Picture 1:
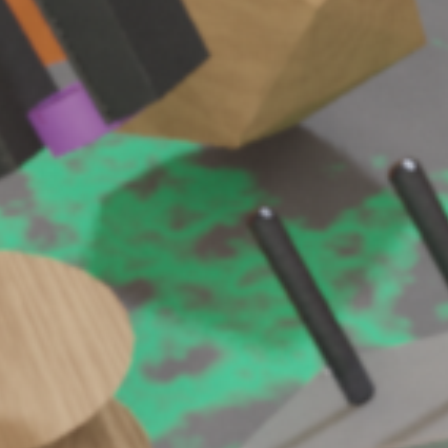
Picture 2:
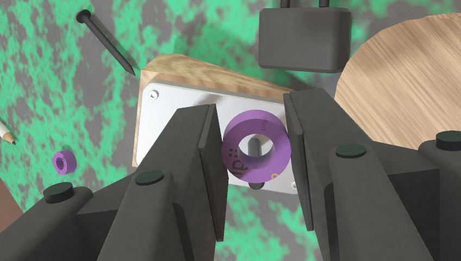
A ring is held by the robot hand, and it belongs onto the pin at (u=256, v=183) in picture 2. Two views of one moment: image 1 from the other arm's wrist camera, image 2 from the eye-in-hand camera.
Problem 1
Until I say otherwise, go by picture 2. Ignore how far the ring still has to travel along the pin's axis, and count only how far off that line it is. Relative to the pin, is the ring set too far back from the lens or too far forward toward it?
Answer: Too far forward toward the lens, 28 mm.
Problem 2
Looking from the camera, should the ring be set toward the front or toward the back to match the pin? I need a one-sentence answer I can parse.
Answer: It should be set toward the back.
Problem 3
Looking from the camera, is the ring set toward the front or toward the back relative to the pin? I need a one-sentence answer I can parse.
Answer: It is set toward the front.
